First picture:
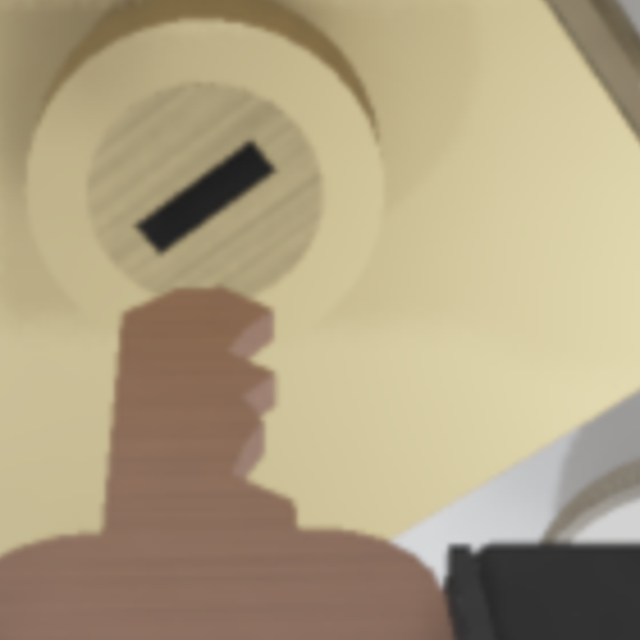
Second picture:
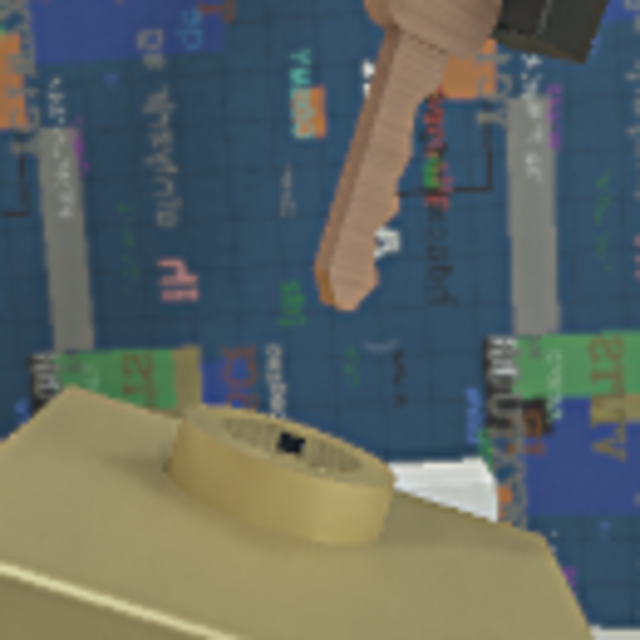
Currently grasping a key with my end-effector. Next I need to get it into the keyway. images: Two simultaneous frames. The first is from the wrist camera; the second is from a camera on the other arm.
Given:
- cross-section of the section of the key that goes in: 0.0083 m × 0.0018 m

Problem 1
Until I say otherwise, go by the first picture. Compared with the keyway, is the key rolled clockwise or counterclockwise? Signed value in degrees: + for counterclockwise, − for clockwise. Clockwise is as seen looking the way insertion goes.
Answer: -37

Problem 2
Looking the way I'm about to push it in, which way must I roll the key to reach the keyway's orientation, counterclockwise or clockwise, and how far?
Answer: Counterclockwise, 37°.

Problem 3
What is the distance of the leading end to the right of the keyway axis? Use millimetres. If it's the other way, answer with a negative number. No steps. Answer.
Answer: +0.1

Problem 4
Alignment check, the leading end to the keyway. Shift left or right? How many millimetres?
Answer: Left, 0.1 mm

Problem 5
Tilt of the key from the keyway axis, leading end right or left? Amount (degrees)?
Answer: Left, 1°

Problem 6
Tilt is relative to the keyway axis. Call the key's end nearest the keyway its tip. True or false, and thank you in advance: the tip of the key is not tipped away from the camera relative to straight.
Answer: False

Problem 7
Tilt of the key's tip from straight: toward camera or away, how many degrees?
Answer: Away, 2°
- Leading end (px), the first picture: (201, 302)
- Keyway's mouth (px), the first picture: (204, 198)
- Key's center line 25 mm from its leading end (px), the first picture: (201, 553)
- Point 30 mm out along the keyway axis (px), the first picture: (189, 458)
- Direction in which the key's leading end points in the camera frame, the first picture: [0.00, -0.53, 0.84]
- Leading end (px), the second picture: (336, 306)
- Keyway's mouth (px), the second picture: (291, 444)
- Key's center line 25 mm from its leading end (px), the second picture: (417, 46)
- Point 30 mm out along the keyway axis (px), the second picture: (389, 140)
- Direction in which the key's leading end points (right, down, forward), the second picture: [-0.29, 0.95, 0.13]
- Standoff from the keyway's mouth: 13.9 mm
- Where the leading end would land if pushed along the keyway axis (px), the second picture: (292, 444)
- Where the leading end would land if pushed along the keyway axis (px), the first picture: (207, 199)
